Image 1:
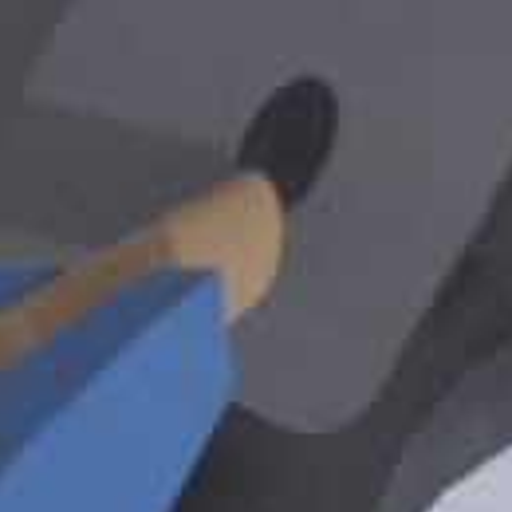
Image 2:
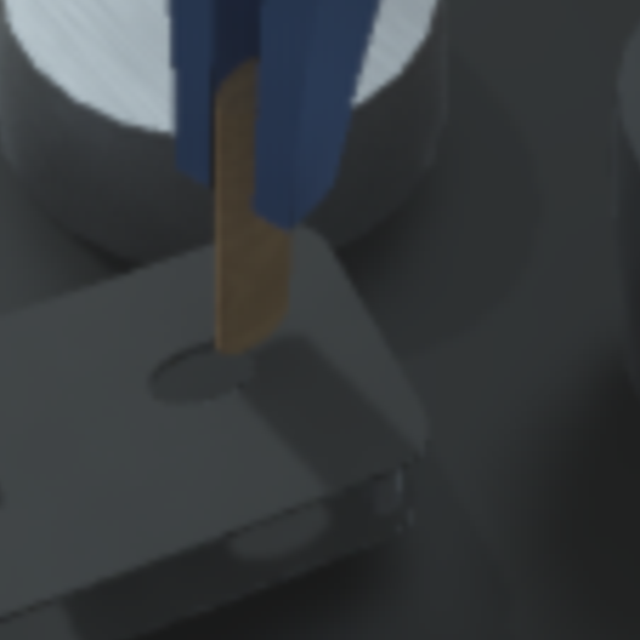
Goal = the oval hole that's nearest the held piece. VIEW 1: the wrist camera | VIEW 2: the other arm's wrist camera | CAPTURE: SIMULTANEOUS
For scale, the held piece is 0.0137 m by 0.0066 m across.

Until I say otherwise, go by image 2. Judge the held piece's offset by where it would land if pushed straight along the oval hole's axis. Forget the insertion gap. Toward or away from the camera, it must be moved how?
Toward the camera
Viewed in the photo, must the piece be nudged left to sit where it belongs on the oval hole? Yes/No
Yes
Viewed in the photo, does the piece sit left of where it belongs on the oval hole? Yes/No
No
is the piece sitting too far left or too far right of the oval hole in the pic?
too far right
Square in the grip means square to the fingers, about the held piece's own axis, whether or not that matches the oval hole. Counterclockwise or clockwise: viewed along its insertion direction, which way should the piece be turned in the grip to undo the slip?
It should be turned counterclockwise in the grip.
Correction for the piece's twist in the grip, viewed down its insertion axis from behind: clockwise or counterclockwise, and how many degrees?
Counterclockwise 7°
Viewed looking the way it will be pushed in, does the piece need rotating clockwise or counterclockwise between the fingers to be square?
counterclockwise
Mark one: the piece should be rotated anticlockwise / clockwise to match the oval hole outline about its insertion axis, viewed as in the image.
clockwise
